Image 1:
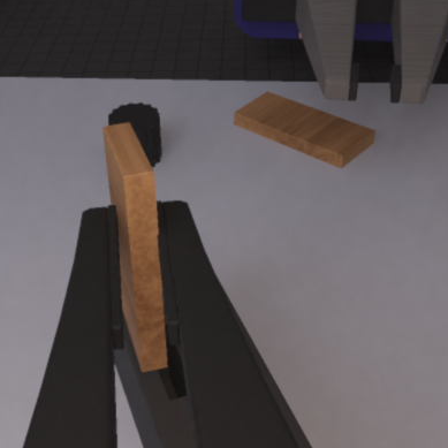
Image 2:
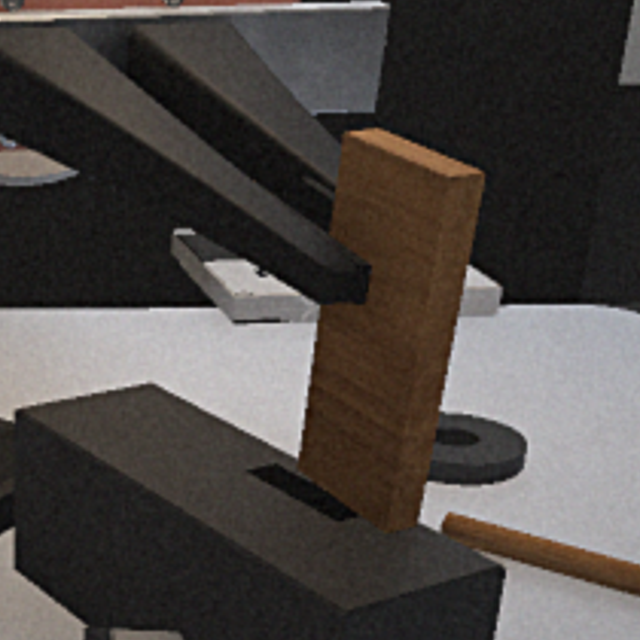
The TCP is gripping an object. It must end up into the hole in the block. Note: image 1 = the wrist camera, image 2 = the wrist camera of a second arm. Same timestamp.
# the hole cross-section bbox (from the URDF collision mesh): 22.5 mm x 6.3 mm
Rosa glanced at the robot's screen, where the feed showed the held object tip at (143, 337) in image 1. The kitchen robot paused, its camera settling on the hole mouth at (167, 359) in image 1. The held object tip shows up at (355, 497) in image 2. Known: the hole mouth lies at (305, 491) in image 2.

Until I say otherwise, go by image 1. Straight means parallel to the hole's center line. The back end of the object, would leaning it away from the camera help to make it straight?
No
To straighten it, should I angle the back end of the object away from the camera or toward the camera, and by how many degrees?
Toward the camera, 5 degrees
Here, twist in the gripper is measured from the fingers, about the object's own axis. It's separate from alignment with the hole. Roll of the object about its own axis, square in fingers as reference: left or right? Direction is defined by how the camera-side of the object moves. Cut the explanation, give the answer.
right
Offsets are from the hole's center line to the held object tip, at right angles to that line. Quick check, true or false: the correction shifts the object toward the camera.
True
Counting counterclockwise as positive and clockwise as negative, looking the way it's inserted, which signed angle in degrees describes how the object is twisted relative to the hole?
-3°
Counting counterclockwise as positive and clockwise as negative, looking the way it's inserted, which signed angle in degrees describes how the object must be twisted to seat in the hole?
3°
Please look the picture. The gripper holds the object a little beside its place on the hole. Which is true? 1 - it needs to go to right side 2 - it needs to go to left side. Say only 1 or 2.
1
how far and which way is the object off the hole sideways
5 mm left
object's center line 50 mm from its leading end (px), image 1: (127, 155)
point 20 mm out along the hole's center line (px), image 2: (318, 366)
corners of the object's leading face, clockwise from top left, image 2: (296, 470), (327, 463), (417, 526), (385, 534)
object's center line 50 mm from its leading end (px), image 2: (410, 165)
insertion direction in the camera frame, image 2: [-0.02, 0.88, 0.48]
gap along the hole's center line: 1 mm
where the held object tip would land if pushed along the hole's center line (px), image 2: (354, 504)
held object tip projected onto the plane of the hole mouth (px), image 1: (144, 340)
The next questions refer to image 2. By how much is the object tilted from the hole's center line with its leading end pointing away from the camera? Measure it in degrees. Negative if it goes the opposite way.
+4
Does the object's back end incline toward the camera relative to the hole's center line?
yes
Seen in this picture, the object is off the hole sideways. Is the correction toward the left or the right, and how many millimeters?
Toward the left, 8 mm
